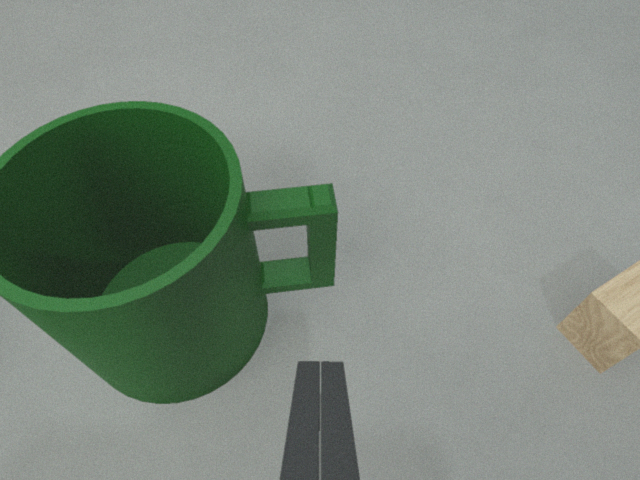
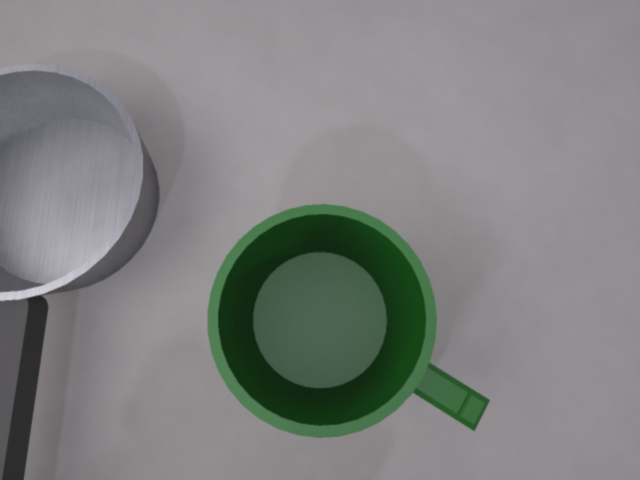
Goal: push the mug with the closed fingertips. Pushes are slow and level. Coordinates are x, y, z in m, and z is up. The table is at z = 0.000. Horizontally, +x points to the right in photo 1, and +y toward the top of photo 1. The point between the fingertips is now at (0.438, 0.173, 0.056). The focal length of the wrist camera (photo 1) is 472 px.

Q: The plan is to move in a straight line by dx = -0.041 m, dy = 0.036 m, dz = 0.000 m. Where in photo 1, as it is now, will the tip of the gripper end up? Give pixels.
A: (189, 267)

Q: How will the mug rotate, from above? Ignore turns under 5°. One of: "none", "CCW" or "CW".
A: none

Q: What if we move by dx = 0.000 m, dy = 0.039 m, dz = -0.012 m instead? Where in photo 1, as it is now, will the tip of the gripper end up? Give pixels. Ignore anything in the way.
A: (320, 279)

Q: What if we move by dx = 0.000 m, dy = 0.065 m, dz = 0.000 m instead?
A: (320, 197)

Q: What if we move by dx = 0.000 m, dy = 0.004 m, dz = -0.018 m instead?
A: (320, 385)

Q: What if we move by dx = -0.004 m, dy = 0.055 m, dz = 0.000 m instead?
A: (309, 219)

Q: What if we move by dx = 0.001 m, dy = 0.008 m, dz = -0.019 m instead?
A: (322, 374)

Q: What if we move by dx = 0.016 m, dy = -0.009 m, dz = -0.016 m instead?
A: (374, 428)

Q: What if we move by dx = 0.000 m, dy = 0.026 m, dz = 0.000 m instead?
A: (320, 298)
